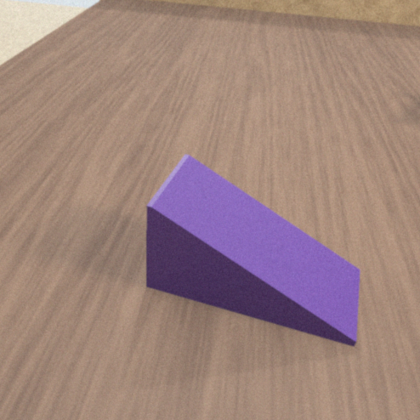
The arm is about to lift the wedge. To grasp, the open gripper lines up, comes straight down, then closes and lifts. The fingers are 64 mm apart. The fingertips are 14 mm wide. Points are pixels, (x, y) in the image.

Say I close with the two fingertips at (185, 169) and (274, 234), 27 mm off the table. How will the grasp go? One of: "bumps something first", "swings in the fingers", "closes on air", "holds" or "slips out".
slips out
